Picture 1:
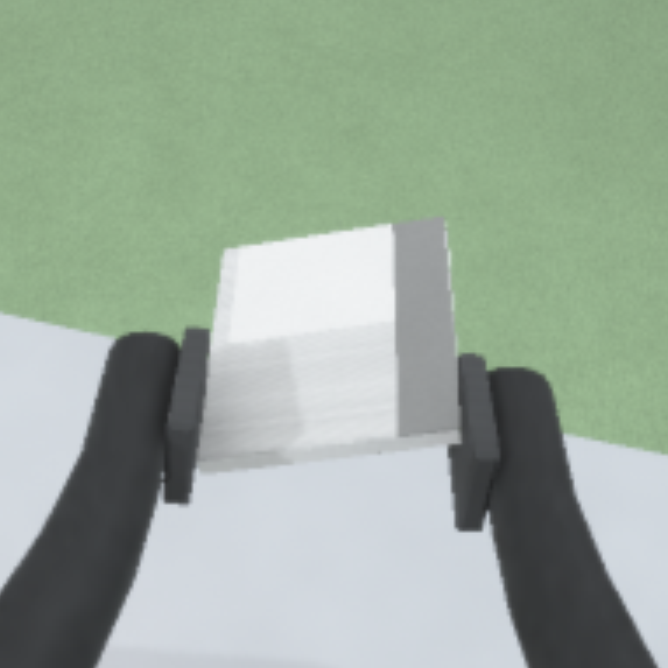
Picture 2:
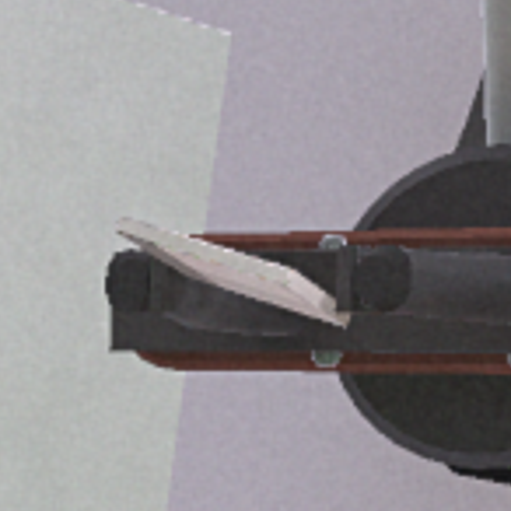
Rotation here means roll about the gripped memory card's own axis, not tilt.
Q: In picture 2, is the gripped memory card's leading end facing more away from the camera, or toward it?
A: Toward
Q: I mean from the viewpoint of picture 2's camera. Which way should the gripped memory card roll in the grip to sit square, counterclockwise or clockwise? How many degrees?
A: Counterclockwise, 17°
